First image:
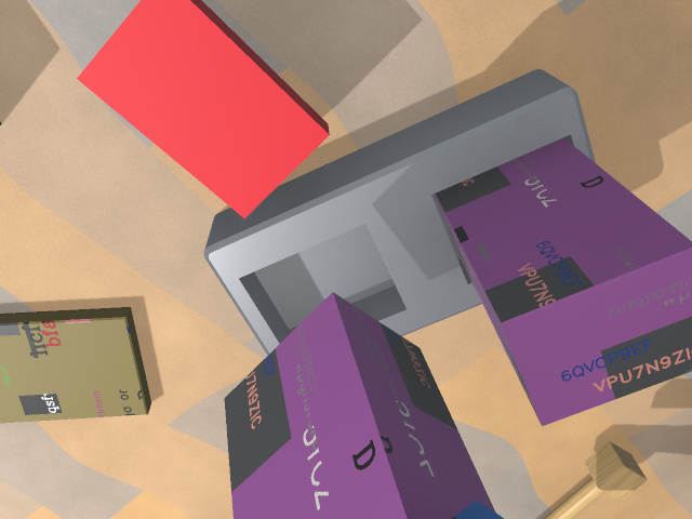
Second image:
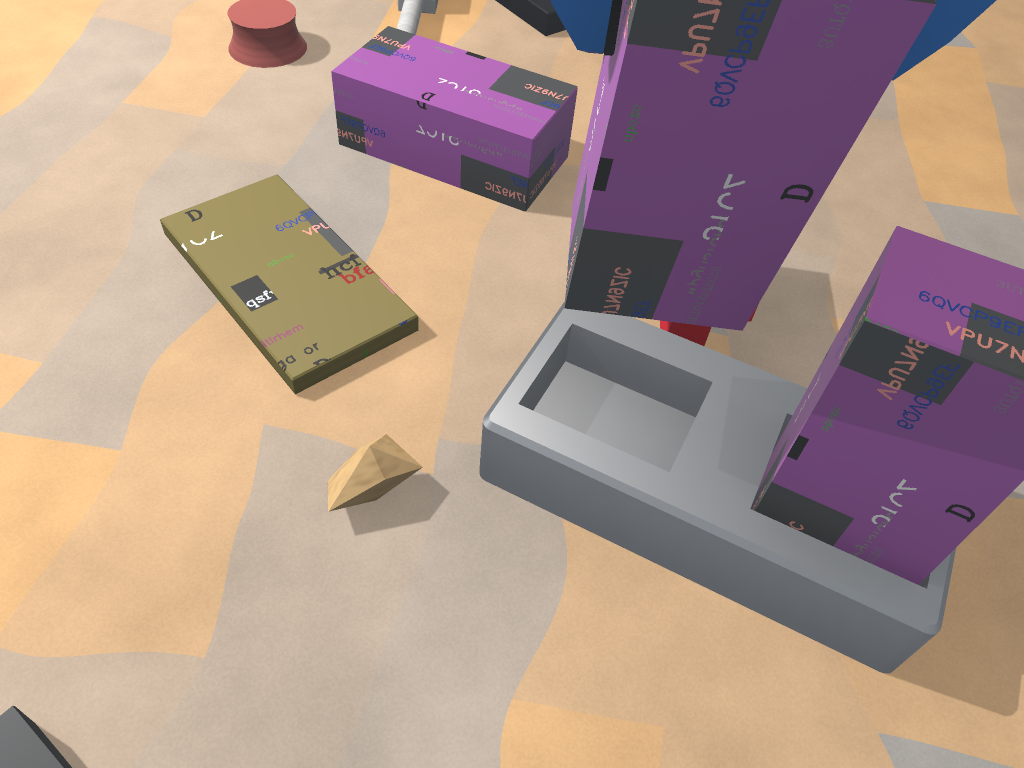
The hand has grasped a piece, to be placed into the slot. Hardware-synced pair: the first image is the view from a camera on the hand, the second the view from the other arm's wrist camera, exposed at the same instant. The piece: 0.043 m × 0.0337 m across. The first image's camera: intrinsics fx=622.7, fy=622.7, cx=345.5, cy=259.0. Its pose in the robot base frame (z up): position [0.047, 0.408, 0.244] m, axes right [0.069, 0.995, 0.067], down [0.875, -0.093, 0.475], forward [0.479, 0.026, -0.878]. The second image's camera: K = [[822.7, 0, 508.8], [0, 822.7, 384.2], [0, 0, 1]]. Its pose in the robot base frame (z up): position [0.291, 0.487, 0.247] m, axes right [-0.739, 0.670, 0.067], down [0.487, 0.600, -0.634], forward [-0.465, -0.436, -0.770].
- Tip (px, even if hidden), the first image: (323, 371)
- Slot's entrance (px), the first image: (324, 294)
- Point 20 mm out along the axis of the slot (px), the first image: (327, 327)
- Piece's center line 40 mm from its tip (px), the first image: (356, 498)
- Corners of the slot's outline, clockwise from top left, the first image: (238, 278), (365, 223), (406, 309), (288, 357)
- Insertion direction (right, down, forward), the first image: [-0.07, -0.47, 0.88]
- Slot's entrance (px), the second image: (617, 392)
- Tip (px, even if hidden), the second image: (653, 264)
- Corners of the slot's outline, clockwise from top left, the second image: (572, 323), (712, 382), (669, 472), (518, 403)
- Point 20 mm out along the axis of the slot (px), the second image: (629, 346)
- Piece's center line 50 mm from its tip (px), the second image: (712, 109)
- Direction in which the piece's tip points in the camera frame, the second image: [-0.08, 0.48, 0.87]
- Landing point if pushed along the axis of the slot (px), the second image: (622, 382)
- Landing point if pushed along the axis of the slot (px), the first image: (318, 284)
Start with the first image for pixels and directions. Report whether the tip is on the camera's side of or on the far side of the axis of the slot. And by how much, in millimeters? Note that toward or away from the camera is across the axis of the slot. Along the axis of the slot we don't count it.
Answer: Camera's side, 4 mm
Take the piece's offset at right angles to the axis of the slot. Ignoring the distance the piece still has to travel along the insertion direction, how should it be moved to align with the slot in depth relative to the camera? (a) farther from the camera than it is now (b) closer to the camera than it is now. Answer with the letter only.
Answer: a
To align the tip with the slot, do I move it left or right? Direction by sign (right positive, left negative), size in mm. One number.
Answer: 2
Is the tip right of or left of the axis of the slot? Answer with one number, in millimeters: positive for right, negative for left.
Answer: -2
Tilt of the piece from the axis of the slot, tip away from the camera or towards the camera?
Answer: Towards
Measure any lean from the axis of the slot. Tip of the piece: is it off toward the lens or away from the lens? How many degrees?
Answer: Toward the lens, 6°
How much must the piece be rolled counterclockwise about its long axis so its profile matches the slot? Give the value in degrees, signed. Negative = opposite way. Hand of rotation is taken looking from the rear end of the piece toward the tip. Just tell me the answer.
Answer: -23
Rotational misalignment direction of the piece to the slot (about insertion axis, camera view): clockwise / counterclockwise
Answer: counterclockwise
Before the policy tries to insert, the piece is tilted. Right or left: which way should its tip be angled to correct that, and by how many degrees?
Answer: Right, 8 degrees
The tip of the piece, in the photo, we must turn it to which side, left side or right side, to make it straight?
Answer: right
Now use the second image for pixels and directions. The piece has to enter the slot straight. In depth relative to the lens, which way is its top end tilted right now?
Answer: Toward the lens
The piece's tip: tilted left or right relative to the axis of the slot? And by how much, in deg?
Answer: Left, 3°
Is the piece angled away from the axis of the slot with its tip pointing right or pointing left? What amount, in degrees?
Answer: Left, 3°
